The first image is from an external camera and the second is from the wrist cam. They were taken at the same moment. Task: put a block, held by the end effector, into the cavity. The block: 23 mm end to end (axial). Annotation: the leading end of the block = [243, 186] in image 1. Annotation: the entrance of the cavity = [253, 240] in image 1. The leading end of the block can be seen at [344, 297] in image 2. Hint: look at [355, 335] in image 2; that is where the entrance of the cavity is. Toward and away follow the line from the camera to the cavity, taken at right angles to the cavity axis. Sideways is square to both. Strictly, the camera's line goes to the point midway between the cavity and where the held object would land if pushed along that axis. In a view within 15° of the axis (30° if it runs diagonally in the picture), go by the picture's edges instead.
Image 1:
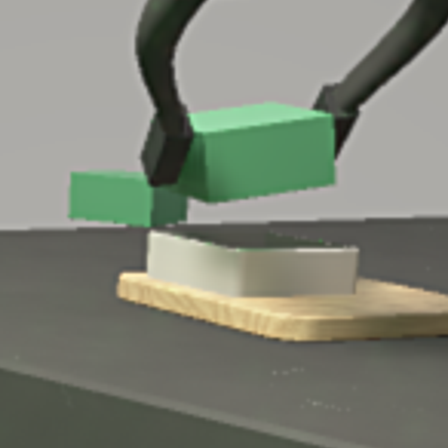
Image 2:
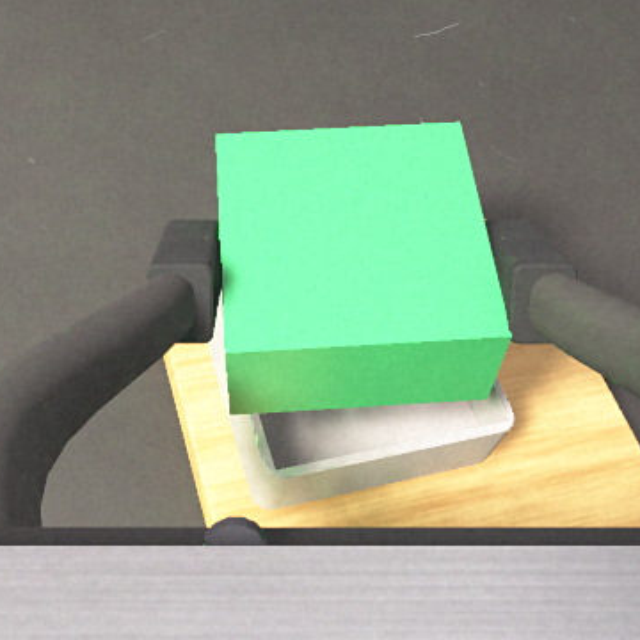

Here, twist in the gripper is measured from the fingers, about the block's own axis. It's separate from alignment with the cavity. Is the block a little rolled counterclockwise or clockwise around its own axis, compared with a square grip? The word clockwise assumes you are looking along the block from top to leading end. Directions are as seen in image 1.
counterclockwise
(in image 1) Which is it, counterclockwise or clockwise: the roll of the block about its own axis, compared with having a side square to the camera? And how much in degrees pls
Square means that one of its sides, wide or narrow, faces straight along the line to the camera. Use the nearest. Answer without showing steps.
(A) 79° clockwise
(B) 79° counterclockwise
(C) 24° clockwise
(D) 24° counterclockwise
D
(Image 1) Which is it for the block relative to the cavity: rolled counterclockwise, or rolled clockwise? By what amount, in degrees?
13° clockwise
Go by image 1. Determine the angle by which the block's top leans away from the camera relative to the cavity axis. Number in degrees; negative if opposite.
-6
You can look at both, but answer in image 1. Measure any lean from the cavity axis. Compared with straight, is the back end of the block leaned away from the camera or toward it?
Toward the camera
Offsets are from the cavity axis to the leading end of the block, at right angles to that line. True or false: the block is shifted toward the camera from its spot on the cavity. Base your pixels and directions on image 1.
True
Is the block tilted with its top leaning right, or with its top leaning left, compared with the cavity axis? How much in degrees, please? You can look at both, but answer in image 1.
8° left
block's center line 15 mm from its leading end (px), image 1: [241, 141]
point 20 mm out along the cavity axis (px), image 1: [258, 181]
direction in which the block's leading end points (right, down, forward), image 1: [0.08, 0.93, 0.36]
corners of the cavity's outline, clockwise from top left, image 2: [210, 255], [419, 226], [510, 420], [275, 470]
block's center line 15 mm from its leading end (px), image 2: [349, 253]
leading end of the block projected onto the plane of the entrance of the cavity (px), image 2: [325, 347]
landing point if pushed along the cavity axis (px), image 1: [239, 240]
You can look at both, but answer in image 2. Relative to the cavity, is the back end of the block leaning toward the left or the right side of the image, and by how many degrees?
Toward the left side, 8 degrees
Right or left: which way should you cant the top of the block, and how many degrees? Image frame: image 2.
Right, 8 degrees
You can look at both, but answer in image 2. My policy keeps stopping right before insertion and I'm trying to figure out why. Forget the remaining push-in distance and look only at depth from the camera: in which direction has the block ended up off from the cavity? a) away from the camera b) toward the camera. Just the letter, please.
b
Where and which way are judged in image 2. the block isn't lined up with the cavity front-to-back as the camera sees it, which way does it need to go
back, away from the camera
